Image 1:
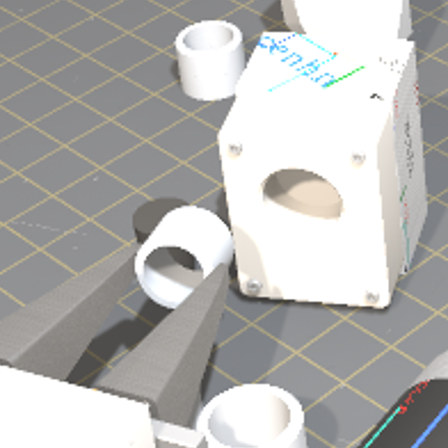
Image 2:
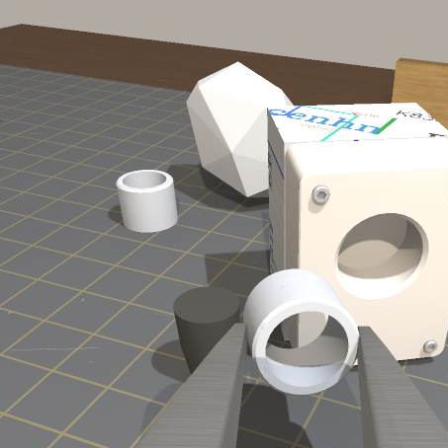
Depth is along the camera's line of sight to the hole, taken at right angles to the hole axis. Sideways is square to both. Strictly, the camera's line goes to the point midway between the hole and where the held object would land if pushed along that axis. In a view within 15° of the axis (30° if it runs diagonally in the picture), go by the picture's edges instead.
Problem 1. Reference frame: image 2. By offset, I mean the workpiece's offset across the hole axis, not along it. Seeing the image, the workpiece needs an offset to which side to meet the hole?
The right
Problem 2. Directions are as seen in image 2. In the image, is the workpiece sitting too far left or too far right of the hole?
Left
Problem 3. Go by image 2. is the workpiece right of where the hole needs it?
no
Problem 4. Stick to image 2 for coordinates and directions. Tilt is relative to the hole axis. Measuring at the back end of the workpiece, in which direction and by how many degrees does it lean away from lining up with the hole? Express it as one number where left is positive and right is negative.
-4.7°
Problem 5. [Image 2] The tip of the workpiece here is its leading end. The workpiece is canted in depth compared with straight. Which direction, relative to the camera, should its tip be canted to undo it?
Toward the camera
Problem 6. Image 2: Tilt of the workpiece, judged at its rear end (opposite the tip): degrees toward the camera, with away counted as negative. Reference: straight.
10.7°
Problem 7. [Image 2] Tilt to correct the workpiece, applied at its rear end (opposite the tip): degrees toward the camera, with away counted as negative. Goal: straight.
-10.7°
